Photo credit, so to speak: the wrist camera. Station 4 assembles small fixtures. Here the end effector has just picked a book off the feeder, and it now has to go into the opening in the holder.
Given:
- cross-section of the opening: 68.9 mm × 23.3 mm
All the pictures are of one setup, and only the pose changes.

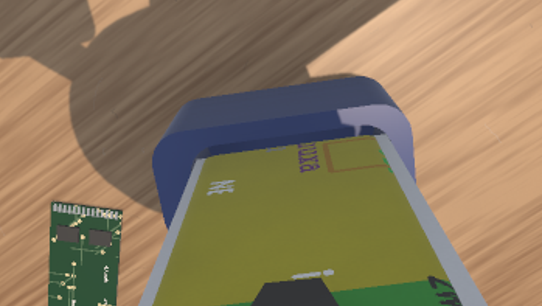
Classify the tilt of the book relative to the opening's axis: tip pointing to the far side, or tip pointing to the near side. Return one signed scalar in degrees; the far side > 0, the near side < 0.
0
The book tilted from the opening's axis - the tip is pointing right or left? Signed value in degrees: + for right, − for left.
0
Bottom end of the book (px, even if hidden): x=292, y=170
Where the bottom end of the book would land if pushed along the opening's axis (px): x=292, y=167

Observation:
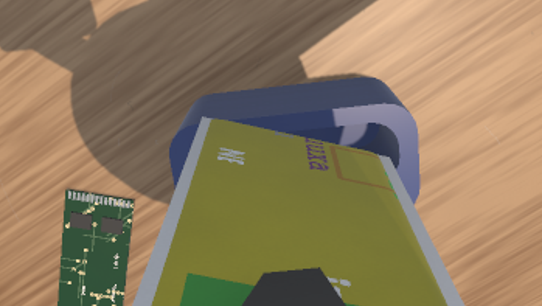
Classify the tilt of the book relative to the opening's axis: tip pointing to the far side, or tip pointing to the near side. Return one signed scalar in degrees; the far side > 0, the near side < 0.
-2
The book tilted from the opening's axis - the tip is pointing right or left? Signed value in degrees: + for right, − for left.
0
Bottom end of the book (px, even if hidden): x=289, y=160
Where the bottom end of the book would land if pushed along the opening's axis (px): x=289, y=148

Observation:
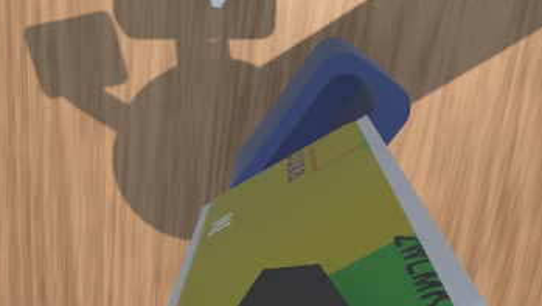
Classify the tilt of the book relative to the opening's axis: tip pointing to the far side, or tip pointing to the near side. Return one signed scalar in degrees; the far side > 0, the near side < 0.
3
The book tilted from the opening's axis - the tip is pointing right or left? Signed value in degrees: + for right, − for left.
0
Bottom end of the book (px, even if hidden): x=294, y=183
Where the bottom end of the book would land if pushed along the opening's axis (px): x=291, y=136

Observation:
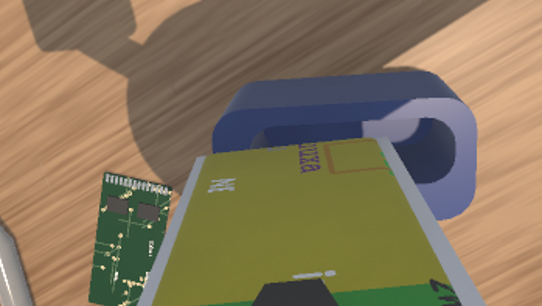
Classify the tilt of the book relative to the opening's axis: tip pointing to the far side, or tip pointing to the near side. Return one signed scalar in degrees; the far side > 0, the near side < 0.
0
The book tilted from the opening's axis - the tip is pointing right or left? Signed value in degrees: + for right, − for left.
-4
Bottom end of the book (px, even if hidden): x=292, y=170
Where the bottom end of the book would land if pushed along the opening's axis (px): x=293, y=166

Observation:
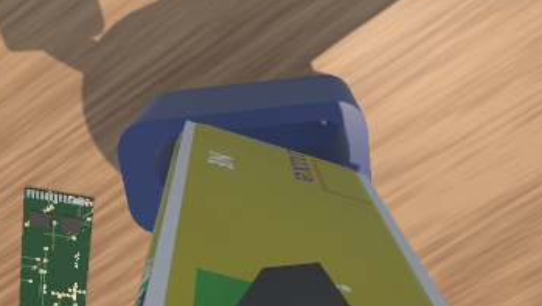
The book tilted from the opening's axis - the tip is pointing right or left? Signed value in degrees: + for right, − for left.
-5
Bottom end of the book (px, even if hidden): x=269, y=170
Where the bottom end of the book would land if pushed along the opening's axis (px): x=270, y=159

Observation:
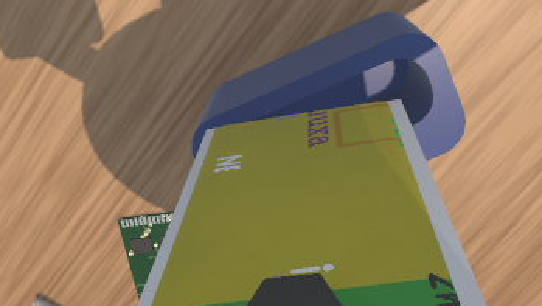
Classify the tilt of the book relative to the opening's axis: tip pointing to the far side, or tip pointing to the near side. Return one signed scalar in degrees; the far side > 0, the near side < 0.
-4
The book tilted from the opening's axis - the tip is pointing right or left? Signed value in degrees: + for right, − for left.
2
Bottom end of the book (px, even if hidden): x=304, y=138
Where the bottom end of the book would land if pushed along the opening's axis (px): x=304, y=135

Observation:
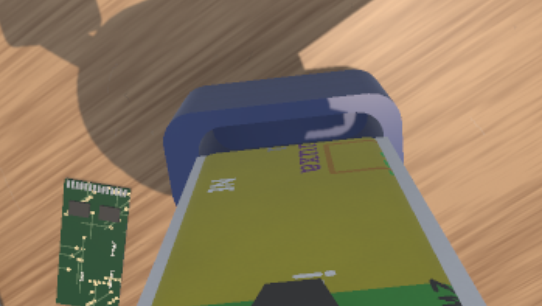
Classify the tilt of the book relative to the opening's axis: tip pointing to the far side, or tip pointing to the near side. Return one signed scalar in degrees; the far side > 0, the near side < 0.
0
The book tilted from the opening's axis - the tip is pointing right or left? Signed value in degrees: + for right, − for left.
0
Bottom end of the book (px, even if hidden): x=292, y=170
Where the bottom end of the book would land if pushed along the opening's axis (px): x=291, y=149

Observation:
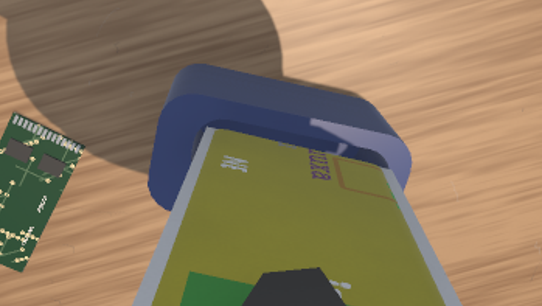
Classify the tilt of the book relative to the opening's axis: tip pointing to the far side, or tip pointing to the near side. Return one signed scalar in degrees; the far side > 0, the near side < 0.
3
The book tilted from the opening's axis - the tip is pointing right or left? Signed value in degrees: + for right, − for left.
4
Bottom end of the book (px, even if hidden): x=292, y=171
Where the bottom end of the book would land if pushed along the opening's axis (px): x=291, y=166
